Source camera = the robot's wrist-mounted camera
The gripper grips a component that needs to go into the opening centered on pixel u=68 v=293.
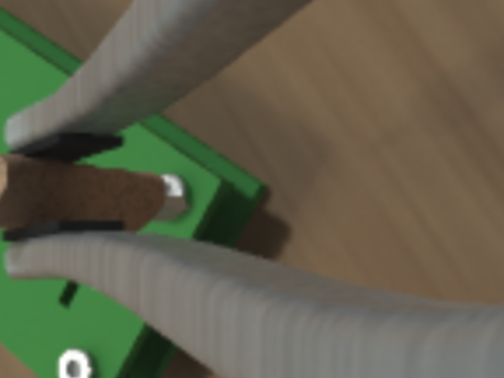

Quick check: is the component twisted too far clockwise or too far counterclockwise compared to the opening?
clockwise
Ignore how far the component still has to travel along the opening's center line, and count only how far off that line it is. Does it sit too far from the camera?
No.
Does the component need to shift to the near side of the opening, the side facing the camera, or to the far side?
far
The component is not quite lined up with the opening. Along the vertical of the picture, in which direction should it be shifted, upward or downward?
Downward
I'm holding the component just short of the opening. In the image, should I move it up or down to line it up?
down
